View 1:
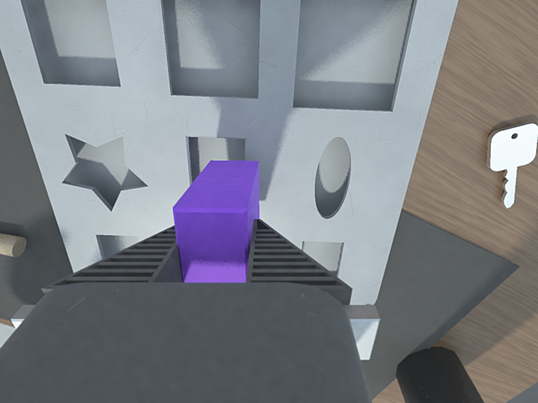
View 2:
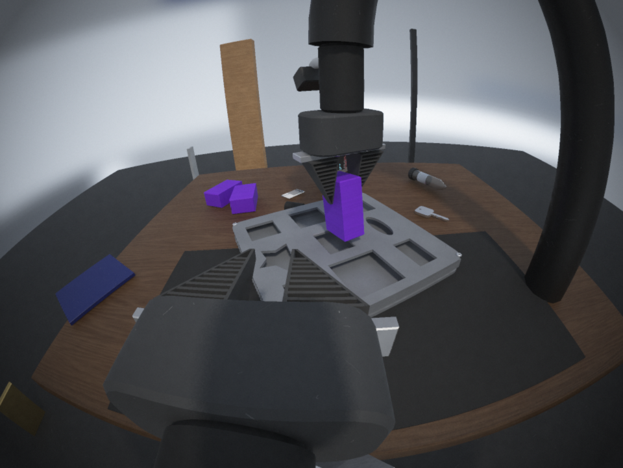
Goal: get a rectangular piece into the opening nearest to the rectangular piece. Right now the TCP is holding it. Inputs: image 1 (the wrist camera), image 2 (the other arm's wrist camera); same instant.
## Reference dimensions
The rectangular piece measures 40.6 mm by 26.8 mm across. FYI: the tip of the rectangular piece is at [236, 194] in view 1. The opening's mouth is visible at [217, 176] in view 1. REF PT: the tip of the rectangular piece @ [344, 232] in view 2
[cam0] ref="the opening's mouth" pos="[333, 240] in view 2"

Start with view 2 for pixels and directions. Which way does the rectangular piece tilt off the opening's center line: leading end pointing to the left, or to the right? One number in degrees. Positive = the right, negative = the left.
4

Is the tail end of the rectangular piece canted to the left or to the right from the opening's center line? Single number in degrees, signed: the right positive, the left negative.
-4

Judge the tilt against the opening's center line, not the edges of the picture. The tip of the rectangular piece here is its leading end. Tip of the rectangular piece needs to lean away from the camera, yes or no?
Yes

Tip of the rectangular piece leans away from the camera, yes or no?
No

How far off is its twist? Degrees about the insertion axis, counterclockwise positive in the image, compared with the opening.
+2

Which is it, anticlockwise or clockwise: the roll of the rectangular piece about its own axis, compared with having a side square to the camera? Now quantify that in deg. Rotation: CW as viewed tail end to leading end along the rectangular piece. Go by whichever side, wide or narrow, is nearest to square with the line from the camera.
anticlockwise, 31°
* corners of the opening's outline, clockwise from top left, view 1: [187, 137], [245, 139], [244, 210], [193, 208]
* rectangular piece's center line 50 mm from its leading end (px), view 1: [221, 235]
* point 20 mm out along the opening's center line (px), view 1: [212, 190]
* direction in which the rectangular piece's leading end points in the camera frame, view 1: [0.03, -0.37, 0.93]
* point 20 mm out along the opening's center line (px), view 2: [333, 225]
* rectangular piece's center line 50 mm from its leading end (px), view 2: [341, 192]
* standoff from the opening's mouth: 10.1 mm
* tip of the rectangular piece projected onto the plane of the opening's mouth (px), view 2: [344, 239]
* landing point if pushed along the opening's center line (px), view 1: [238, 186]
